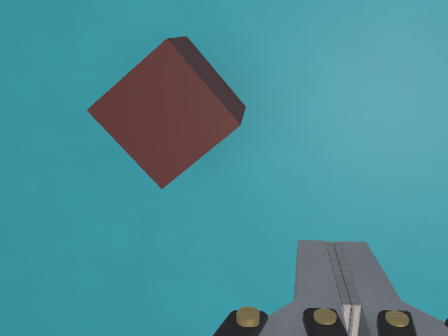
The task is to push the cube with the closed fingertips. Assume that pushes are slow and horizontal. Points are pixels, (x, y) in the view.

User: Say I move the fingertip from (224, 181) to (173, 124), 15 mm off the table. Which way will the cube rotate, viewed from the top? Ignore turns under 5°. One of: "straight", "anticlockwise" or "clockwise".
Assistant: clockwise
